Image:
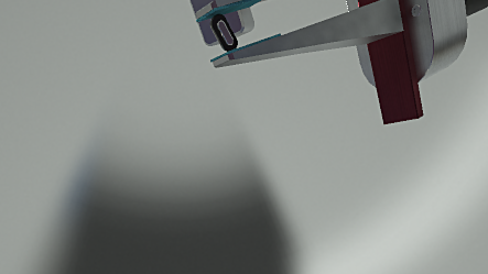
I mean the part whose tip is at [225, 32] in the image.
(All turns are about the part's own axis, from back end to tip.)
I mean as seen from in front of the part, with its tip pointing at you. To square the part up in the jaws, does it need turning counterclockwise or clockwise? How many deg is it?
clockwise, 12°
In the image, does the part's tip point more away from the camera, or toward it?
toward
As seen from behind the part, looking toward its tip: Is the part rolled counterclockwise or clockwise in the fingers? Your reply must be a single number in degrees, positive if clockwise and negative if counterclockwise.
12
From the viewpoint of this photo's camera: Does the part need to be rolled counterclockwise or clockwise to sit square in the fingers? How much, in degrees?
clockwise, 12°
